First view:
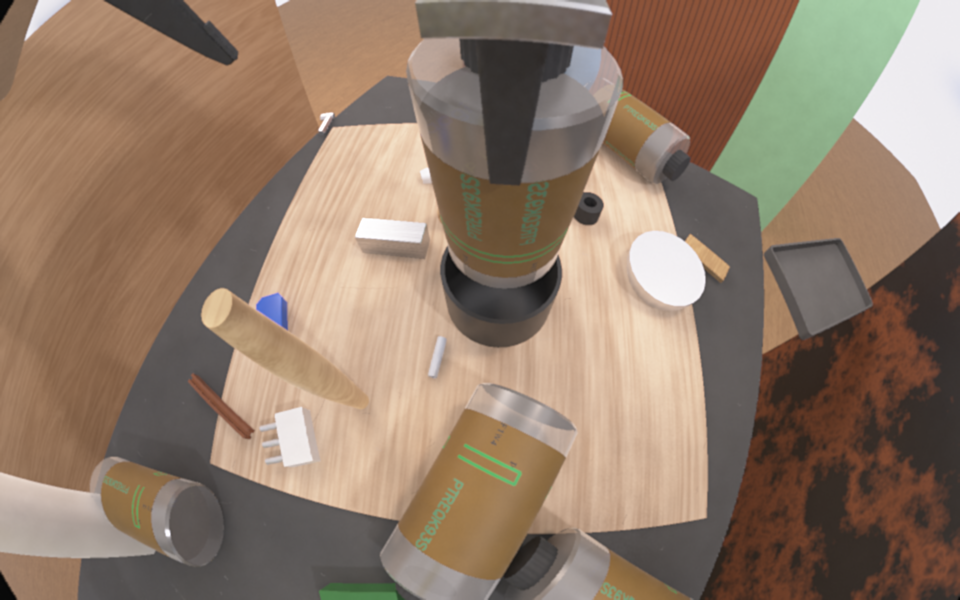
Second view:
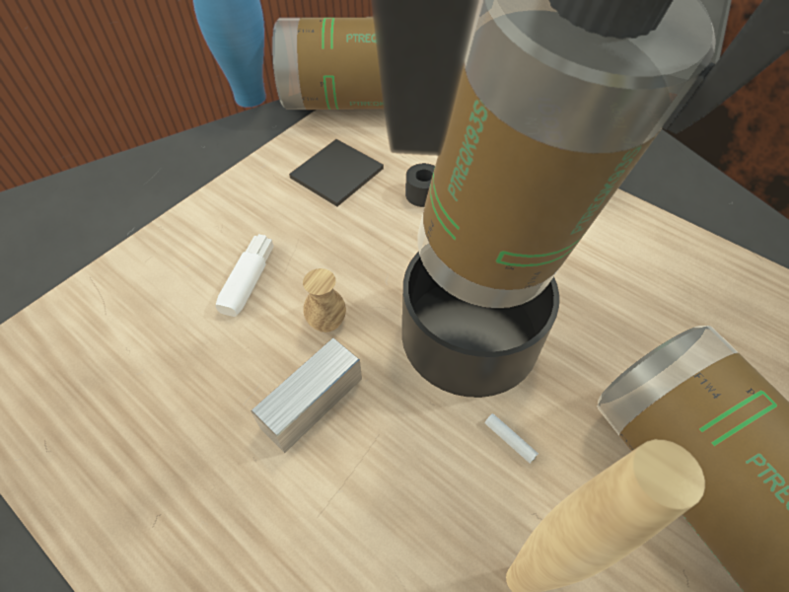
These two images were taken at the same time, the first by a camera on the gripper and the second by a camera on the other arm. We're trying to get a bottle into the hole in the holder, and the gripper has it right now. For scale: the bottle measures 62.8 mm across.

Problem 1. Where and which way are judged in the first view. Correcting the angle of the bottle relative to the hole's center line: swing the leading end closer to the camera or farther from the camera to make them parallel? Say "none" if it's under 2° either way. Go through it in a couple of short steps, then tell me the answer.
Leading end at x=503, y=236
30 mm back along its center line: x=505, y=207
If it were straight, that would be at x=507, y=199
The difference has a component of 7.1 px closer to the camera
At about 1.52 px/mm, that's 7.1 / 1.52 = 4.7 mm
Its rear end leans asin(4.7 / 30) = 9° that way, so its leading end points farther from the camera
Final answer: closer
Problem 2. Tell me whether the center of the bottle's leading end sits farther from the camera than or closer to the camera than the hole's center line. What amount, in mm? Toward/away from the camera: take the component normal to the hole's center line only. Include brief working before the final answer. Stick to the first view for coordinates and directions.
The first view: leading end at x=503, y=236, hole at x=501, y=266
The second view: leading end at x=485, y=248, hole at x=480, y=288
Let g be the gap along the axis, d the offset away from the first view's camera, and s the offset to the right in the first view
s ≈ -0.2 mm
In the first view it looks 16.9 mm out along the axis: 0.53 g + 0.85 d = 16.9
In the second view it looks -1.7 mm across the axis (right is positive): -0.91 d + 0.42 s = -1.7
Solving: g = 29.0 mm, d = 1.8 mm
Final answer: farther, 1.8 mm
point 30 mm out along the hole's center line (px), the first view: x=504, y=237
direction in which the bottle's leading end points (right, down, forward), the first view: [0.01, 0.31, 0.95]
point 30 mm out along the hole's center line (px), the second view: x=489, y=248
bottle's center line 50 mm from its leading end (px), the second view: x=521, y=171
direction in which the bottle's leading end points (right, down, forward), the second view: [-0.11, 0.49, 0.87]
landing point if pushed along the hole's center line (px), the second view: x=477, y=286
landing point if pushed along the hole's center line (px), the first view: x=501, y=264
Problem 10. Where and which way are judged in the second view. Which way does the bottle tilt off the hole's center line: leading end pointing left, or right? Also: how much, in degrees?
left, 8°
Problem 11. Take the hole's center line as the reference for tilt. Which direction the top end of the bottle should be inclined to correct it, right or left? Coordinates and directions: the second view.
It should be inclined to the left.
